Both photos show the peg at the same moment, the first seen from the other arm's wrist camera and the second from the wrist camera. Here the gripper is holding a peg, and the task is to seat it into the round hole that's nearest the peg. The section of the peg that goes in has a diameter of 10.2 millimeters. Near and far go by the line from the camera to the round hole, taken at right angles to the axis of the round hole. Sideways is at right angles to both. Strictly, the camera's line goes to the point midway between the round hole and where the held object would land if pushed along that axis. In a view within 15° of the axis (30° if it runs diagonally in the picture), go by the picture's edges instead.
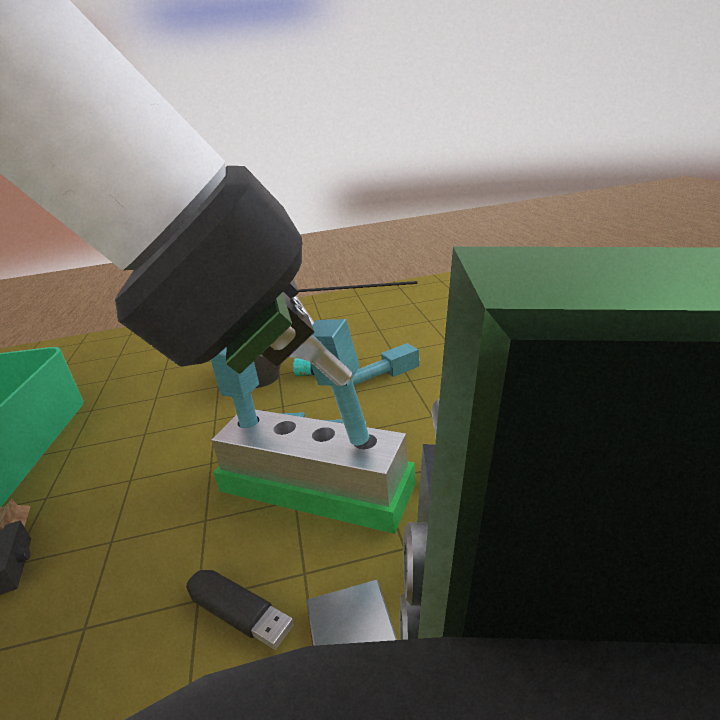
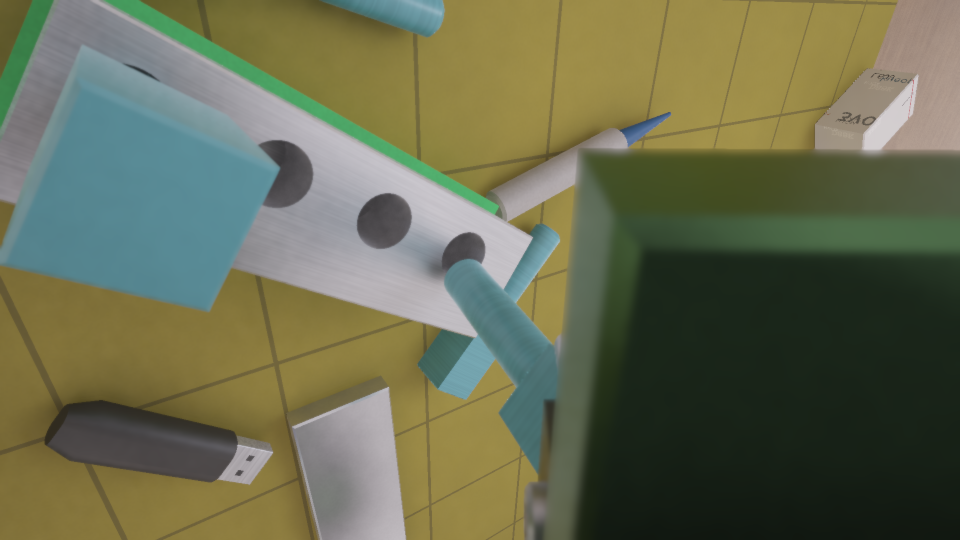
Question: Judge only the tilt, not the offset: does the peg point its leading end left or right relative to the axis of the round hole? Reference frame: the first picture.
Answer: right
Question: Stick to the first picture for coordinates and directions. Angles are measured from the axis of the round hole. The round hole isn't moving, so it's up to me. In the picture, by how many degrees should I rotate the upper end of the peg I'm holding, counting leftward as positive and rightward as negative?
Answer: -8°
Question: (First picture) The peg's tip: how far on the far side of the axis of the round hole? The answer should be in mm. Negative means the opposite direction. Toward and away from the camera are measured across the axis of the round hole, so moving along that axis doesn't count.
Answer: -3.1
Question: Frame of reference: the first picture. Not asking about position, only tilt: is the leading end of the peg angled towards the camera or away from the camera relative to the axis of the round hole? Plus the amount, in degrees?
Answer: away, 3°
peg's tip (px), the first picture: [359, 440]
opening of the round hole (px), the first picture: [365, 441]
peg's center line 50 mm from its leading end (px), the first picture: [333, 358]
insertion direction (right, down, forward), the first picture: [0.10, 0.87, 0.48]
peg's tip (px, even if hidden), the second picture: [462, 275]
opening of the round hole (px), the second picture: [464, 256]
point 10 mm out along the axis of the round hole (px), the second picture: [487, 273]
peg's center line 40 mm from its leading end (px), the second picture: [551, 386]
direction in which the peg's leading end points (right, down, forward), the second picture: [-0.42, -0.48, 0.77]
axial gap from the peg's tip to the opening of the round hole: 3.8 mm
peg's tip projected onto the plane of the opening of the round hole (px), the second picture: [453, 269]
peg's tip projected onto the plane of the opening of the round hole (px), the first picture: [360, 445]
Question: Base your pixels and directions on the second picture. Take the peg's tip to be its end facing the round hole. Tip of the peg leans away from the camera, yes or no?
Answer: Yes
